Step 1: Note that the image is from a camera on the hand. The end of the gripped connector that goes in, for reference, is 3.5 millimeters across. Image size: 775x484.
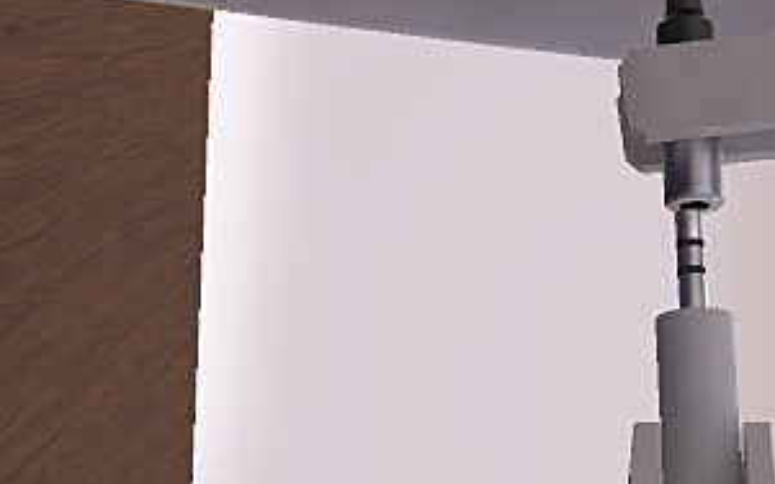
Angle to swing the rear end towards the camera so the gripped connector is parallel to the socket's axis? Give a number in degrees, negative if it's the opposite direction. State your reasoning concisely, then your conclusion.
Tip at (688, 210)
30 mm back along its center line: (700, 445)
If it were straight, that would be at (700, 445)
The difference has a component of 0.5 px closer to the camera
At about 1.3 px/mm, that's 0.5 / 1.3 = 0.4 mm
Its rear end leans asin(0.4 / 30) = 1° that way, so its tip points farther from the camera
Answer: -1
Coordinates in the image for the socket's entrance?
(694, 205)
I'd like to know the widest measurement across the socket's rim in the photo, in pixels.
31 px
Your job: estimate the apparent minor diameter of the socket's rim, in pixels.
10 px
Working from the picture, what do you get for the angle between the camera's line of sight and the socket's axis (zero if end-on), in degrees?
71°
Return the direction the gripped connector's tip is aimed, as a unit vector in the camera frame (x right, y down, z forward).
[-0.05, -0.98, 0.20]
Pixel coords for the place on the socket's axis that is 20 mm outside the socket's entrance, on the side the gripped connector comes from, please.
(703, 361)
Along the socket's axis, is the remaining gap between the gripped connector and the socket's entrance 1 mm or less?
Yes
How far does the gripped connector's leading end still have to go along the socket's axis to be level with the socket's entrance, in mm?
0.2 mm
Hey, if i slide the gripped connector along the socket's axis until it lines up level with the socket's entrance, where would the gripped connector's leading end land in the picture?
(688, 209)
